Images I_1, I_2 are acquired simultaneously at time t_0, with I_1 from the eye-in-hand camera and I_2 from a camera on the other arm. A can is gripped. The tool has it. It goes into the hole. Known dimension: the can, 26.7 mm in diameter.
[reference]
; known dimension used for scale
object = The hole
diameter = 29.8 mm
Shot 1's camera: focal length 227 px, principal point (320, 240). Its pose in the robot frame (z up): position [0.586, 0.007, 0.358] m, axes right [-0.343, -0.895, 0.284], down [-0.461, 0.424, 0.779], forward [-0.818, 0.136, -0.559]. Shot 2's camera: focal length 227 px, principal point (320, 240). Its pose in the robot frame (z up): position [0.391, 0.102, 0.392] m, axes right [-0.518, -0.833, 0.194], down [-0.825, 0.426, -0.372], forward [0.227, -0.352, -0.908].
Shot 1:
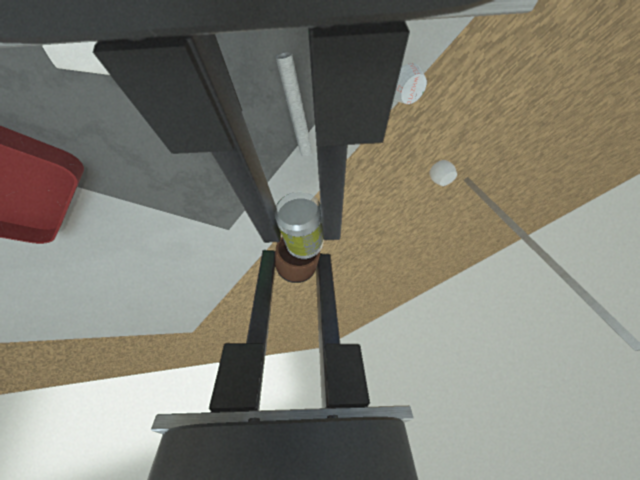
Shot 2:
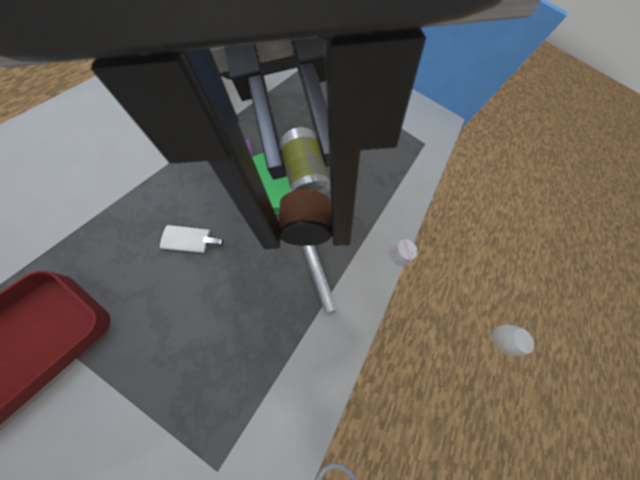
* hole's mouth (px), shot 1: (298, 248)
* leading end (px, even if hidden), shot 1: (305, 242)
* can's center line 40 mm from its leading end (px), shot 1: (297, 210)
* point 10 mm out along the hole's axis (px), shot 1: (299, 240)
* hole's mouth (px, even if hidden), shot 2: (305, 203)
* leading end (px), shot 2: (311, 193)
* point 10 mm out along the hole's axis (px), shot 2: (305, 190)
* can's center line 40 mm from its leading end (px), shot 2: (298, 142)
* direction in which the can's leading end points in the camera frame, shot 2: [0.24, 0.95, -0.20]
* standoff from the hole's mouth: 7.7 mm
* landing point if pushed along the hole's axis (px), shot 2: (311, 203)
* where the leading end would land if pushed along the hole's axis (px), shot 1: (304, 248)
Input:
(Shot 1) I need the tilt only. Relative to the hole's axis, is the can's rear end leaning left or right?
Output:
left
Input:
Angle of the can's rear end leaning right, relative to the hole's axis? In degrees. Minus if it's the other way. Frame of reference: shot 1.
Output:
-10
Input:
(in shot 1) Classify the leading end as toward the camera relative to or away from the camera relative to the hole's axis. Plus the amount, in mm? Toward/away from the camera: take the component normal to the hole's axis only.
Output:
away, 0.9 mm
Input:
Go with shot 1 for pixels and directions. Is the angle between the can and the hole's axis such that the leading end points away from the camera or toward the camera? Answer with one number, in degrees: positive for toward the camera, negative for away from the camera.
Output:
-12
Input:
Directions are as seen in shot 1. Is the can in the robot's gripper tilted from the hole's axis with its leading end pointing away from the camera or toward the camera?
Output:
away
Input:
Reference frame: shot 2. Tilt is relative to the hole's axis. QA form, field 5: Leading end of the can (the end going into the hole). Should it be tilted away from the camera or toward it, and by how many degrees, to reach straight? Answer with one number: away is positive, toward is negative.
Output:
-9°
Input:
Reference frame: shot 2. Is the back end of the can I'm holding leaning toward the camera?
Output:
Yes.
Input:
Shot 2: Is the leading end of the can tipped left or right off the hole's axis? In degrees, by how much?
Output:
right, 13 degrees
